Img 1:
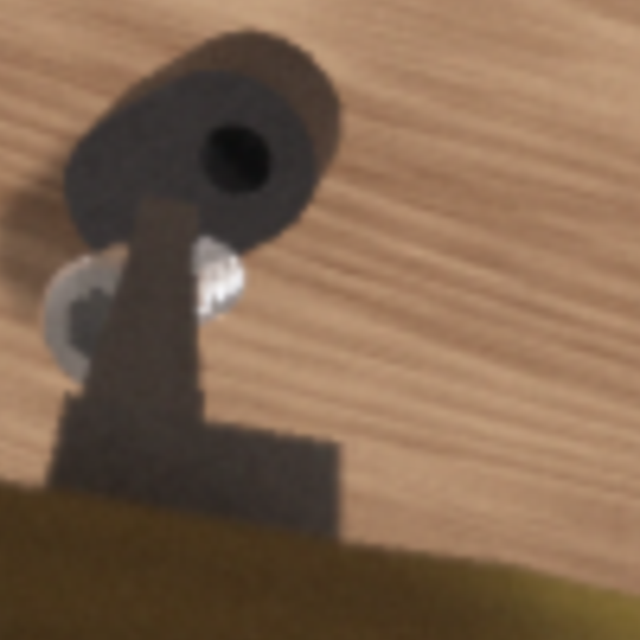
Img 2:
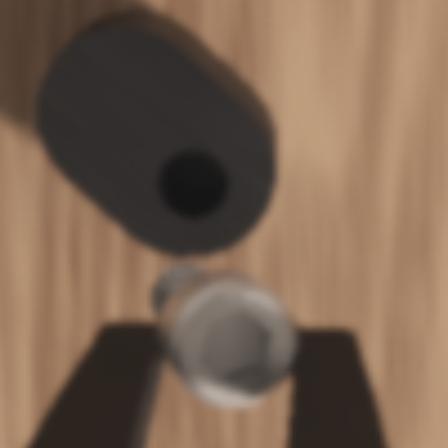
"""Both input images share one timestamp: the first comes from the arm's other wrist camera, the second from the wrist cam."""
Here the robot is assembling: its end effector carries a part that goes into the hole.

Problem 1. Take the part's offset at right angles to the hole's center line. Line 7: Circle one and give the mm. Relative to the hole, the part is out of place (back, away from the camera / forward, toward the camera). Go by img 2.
Back, away from the camera, 5 mm

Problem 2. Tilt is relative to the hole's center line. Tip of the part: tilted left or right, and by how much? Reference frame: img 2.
Left by 12°

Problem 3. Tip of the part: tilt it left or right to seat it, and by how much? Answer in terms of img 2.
Right by 12°

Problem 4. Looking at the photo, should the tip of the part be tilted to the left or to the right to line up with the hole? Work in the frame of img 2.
To the right.

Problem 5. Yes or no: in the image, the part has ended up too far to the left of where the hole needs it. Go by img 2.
No

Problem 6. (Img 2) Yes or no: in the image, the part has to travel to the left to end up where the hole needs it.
Yes

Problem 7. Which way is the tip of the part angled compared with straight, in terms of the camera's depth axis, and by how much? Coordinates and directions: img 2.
Away from the camera, 12°
